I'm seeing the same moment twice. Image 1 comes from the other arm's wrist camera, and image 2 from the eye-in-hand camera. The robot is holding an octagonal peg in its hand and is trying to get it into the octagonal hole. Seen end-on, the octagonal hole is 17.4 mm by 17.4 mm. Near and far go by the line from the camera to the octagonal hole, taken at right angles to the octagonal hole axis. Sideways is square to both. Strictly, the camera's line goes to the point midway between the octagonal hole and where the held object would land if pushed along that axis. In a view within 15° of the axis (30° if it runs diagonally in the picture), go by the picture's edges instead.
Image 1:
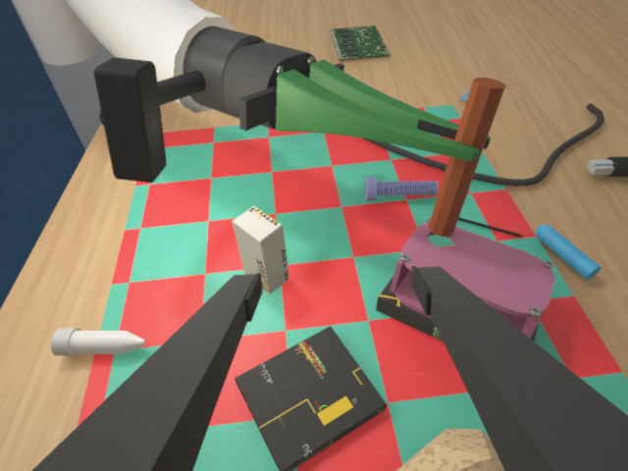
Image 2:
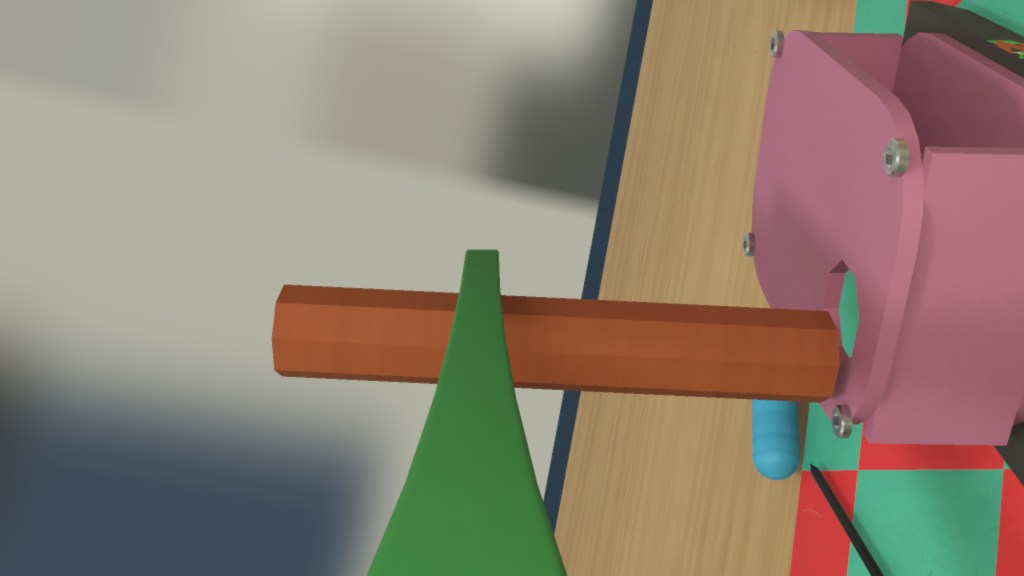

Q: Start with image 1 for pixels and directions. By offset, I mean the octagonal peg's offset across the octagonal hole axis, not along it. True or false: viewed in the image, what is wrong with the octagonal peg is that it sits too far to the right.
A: False
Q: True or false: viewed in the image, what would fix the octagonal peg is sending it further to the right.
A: True
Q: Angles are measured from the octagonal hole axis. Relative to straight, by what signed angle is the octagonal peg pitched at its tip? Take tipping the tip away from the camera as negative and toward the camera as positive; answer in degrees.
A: -2°
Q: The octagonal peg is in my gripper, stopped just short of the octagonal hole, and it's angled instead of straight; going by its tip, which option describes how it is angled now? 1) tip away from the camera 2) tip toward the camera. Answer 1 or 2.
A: 1
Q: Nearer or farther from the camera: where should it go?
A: nearer
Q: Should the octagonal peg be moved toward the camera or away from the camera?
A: toward the camera
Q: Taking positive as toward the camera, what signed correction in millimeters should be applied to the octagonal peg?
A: +7.4 mm
